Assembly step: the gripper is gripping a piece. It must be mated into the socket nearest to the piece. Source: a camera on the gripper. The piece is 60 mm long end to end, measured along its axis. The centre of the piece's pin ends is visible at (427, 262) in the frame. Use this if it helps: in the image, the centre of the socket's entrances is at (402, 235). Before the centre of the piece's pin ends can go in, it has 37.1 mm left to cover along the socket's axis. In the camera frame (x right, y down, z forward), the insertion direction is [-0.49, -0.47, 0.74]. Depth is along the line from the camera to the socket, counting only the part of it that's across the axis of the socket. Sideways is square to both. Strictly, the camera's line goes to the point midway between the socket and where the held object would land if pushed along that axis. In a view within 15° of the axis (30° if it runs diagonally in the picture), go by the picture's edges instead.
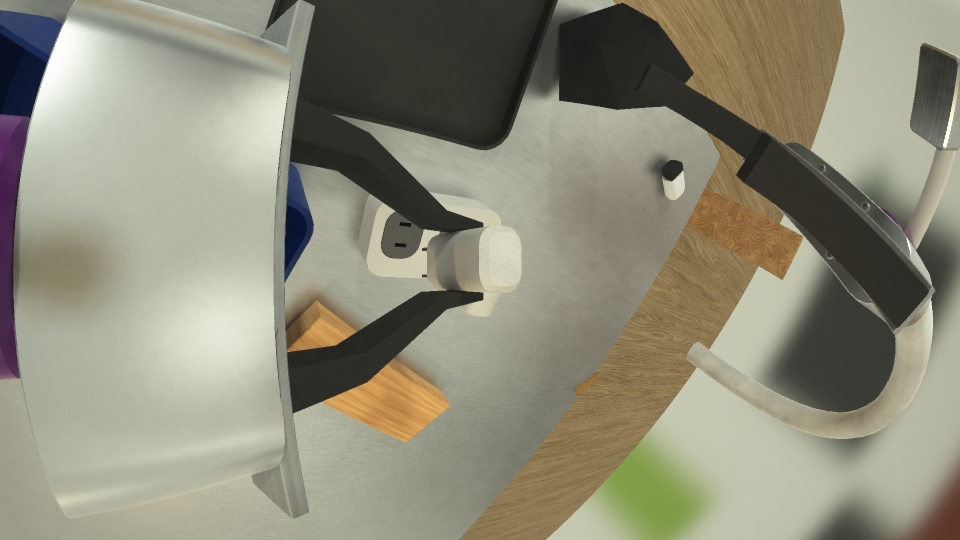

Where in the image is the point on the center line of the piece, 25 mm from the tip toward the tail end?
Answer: (454, 261)

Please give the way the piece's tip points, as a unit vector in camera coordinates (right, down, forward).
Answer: [-0.58, 0.00, 0.82]

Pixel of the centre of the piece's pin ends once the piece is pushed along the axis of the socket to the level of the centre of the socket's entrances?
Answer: (402, 233)

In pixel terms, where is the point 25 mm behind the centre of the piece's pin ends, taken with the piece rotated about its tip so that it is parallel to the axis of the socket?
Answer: (449, 288)

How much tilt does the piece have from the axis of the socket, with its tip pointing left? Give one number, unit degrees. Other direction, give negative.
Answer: 21

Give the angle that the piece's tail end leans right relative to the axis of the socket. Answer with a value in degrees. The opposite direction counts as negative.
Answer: 21

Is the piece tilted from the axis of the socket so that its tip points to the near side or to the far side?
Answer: far side

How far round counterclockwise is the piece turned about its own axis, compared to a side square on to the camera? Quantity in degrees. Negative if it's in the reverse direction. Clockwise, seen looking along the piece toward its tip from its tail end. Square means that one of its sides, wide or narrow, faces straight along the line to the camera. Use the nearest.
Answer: -3

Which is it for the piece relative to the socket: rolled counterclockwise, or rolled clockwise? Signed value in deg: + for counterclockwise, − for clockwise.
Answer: 2
